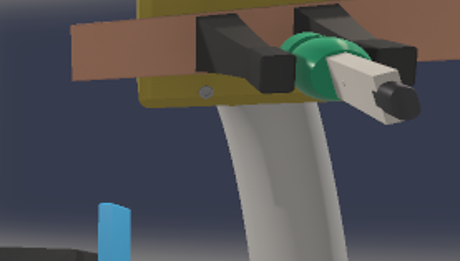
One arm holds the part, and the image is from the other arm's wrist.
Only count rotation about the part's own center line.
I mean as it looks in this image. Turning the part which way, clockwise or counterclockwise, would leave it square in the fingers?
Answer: Clockwise

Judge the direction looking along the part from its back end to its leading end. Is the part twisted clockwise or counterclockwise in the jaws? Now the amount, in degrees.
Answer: 15.2° clockwise

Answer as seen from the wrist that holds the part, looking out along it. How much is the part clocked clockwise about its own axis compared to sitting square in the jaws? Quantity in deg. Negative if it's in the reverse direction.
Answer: +15.2
